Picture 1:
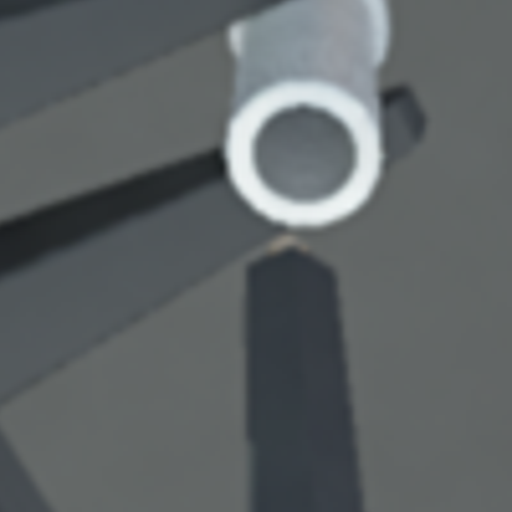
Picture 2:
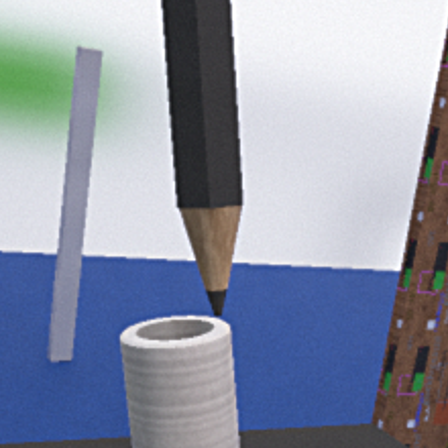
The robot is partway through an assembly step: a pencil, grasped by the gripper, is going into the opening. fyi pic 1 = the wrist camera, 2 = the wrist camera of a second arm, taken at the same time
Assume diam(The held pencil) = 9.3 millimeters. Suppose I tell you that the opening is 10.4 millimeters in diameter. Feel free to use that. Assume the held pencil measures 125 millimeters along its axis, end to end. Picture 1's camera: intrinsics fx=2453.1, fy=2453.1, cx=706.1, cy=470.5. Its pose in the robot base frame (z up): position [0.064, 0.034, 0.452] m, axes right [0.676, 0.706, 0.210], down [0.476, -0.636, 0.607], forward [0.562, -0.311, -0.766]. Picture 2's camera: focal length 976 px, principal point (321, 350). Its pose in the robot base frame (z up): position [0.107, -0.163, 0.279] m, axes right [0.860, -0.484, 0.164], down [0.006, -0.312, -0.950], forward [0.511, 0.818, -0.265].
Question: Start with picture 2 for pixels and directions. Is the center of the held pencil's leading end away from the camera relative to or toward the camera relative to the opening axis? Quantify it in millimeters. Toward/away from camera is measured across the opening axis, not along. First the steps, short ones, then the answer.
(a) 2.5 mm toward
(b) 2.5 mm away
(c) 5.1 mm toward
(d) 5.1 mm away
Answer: Picture 2: leading end at (218, 315), opening at (175, 329)
Picture 1: leading end at (285, 236), opening at (304, 154)
Let g be the gap along the axis, d the offset away from picture 2's camera, and s the offset to the right in picture 2
s ≈ 5.6 mm
In picture 2 it looks 1.3 mm out along the axis: 0.97 g + 0.26 d - 0.01 s = 1.3
In picture 1 it looks -1.5 mm across the axis (right is positive): 0.86 d + 0.51 s = -1.5
Solving: g = 2.8 mm, d = -5.1 mm
Answer: c
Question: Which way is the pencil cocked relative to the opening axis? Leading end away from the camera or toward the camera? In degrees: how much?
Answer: Toward, 2°
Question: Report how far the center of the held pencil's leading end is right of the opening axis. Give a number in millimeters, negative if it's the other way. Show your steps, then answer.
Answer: Leading end at (218, 315), opening at (175, 329)
Gap along the axis ≈ 2.7 mm
Pushed straight in, it lands at (219, 336)
Its miss has a component of 43.8 px right
Scale that way ≈ 7.77 px/mm
Offset = 43.8 / 7.77 = 5.6 mm
Answer: 5.6
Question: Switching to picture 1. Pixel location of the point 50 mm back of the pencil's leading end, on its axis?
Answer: (302, 462)
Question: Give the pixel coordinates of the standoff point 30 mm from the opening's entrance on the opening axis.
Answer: (300, 271)
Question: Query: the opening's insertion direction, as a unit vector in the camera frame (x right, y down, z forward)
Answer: [-0.13, -0.45, 0.88]
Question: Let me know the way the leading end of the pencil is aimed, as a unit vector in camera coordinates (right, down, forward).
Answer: [-0.18, -0.44, 0.88]
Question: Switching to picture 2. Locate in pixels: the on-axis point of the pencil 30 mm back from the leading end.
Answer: (201, 69)
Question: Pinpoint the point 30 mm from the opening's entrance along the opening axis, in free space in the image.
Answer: (153, 94)
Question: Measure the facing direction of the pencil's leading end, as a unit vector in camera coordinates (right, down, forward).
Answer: [0.04, 0.97, 0.25]
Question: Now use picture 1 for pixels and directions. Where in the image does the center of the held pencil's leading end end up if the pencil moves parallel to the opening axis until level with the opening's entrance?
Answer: (286, 226)
